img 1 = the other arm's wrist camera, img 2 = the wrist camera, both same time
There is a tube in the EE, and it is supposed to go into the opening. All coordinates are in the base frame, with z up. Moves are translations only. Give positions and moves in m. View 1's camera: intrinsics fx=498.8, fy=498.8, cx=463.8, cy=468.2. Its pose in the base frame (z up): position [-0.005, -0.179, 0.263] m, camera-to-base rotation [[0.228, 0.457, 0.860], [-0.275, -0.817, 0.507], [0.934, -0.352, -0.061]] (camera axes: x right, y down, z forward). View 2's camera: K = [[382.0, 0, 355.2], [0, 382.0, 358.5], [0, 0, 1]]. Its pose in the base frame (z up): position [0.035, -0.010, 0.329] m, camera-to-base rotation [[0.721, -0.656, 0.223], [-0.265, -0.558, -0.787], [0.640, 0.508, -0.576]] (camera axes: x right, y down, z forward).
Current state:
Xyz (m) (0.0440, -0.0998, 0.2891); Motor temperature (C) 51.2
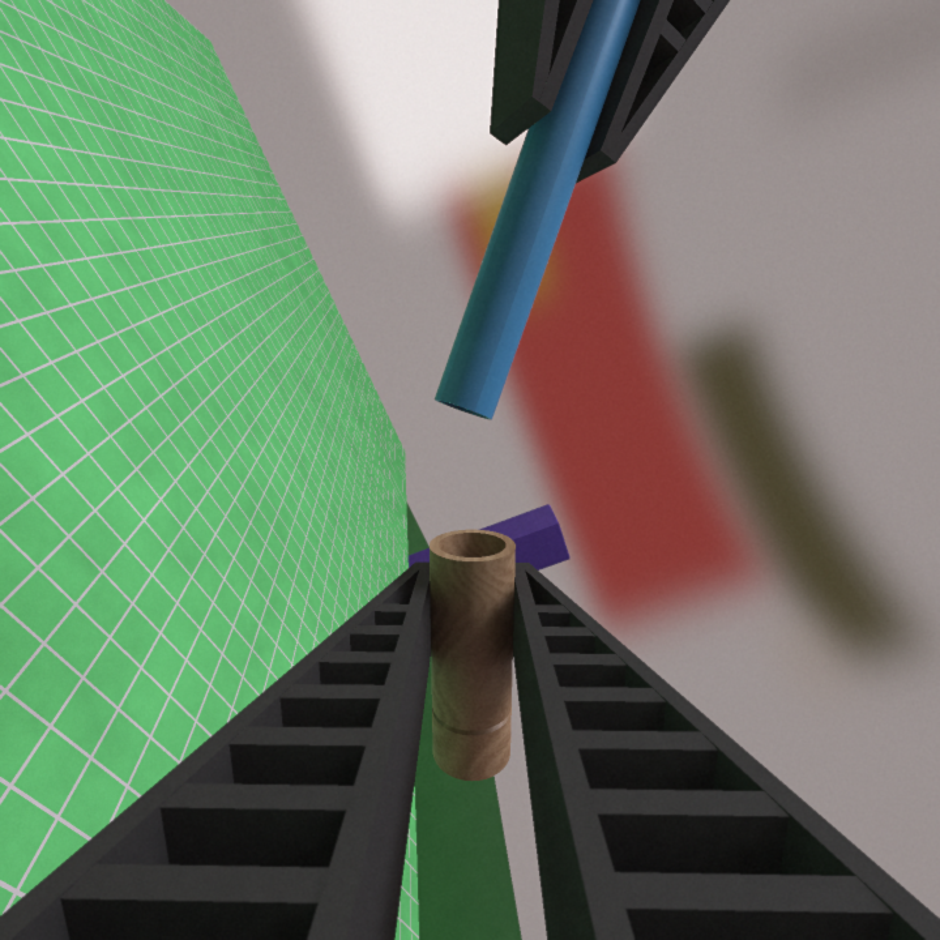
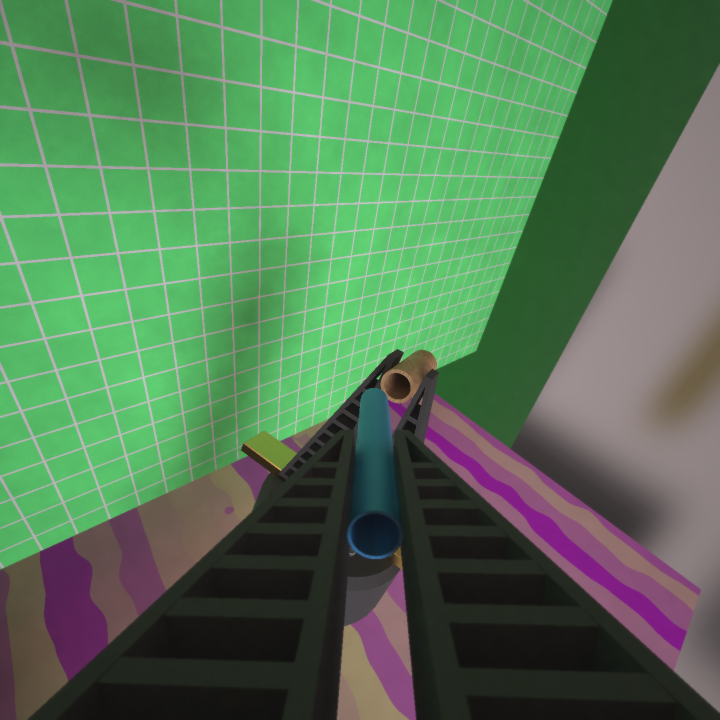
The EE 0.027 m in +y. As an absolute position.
(0.0440, -0.0728, 0.2891)
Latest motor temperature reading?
51.2 C
